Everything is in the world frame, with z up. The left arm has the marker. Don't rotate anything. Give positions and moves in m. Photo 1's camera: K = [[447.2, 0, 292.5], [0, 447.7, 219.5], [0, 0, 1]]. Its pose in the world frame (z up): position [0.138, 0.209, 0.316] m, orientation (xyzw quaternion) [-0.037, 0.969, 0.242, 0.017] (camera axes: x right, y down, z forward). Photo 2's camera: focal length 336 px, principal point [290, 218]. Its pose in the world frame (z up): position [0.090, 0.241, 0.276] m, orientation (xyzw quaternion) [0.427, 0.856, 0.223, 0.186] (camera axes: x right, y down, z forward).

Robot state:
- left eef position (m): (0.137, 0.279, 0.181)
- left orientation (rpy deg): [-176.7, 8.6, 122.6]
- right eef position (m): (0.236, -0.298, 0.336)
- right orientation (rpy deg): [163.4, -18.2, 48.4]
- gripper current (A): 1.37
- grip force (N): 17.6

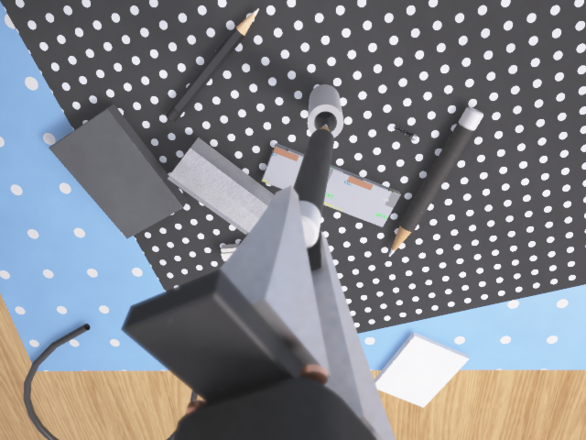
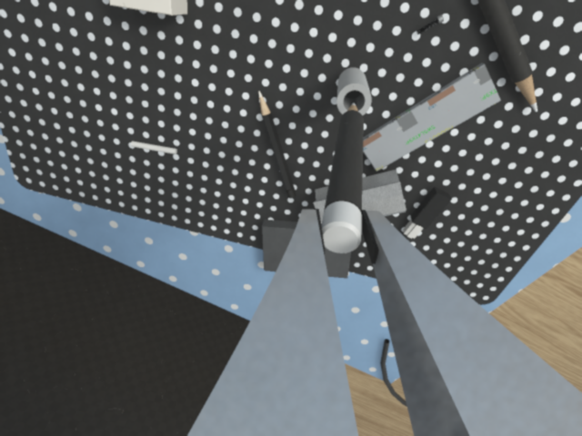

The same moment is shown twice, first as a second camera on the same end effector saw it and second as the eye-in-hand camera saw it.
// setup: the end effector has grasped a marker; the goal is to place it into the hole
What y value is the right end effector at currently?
-0.298 m

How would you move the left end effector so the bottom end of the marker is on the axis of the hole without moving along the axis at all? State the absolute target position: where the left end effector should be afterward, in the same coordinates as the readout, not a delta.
(0.137, 0.280, 0.181)

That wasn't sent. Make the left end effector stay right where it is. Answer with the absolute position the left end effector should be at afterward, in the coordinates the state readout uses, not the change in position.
(0.137, 0.279, 0.181)
